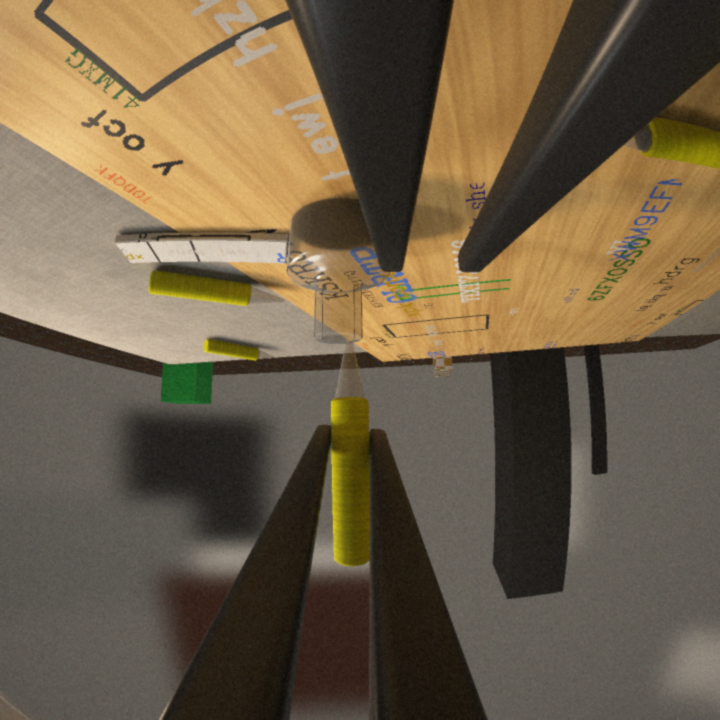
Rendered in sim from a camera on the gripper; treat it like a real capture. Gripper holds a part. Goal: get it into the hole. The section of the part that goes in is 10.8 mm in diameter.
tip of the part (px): (349, 338)
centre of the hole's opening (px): (338, 338)
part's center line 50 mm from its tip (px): (350, 475)
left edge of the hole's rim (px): (321, 338)
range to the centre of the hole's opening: 13.5 cm
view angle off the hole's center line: 75 degrees
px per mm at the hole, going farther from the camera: 0.7
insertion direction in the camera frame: [-0.02, -0.98, 0.19]
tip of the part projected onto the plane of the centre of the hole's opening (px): (349, 335)
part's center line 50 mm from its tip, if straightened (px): (350, 475)
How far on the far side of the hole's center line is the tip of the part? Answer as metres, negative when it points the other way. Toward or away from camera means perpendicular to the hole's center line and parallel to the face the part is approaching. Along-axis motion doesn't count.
-0.005
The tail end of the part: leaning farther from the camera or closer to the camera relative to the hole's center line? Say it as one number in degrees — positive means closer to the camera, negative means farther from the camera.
0
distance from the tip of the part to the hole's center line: 0.007 m
